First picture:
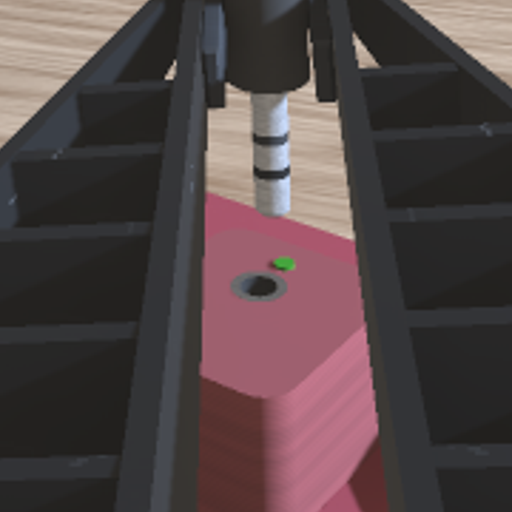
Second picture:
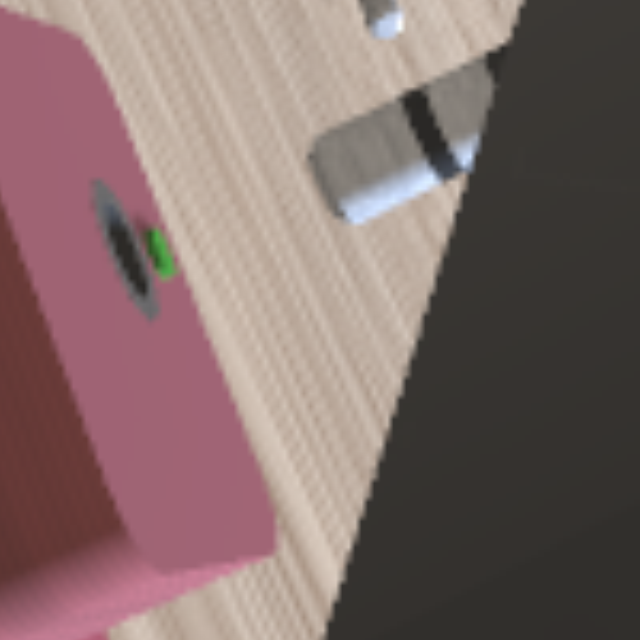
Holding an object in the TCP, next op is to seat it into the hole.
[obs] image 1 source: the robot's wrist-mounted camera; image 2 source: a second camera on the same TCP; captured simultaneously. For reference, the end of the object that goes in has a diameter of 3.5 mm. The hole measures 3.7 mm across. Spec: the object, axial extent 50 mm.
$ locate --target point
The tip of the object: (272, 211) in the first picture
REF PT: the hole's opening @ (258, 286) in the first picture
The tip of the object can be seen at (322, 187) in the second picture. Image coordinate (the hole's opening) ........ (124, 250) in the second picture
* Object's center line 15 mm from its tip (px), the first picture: (268, 68)
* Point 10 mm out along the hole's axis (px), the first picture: (256, 194)
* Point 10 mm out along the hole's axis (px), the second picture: (364, 140)
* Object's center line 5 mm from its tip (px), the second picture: (440, 129)
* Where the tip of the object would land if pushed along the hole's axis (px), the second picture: (142, 269)
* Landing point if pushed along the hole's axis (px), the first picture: (274, 280)

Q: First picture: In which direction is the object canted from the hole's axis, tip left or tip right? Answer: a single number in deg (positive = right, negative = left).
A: 1

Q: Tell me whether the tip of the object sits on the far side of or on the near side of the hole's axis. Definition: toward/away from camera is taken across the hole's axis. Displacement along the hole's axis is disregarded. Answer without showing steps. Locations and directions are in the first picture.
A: Far side

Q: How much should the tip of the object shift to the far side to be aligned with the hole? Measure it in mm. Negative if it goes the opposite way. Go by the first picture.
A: -1.1

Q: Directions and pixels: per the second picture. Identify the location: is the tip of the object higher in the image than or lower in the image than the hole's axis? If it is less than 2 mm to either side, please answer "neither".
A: neither
